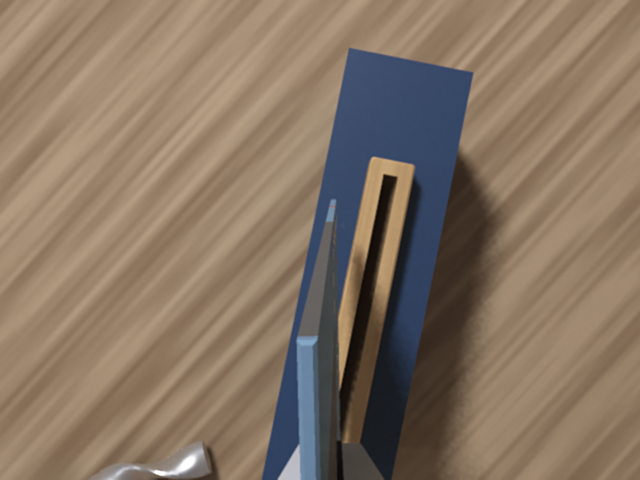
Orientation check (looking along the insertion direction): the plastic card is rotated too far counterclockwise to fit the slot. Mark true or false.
True
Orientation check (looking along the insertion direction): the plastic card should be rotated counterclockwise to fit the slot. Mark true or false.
False
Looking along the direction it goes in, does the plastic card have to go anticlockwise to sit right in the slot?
No
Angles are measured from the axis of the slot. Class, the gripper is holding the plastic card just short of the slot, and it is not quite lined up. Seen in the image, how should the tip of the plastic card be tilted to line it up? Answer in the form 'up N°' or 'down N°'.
down 8°
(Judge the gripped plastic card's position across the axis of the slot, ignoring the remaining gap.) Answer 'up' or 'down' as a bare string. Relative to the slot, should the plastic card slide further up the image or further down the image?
up
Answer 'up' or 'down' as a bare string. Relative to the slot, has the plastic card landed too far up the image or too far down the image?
down
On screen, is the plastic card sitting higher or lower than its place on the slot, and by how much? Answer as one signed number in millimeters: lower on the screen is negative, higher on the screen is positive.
-5 mm
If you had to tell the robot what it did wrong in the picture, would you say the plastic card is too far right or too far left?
I'd say it's too far left.
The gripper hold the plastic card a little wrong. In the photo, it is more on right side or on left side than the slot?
Left side
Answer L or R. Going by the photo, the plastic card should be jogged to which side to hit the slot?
R
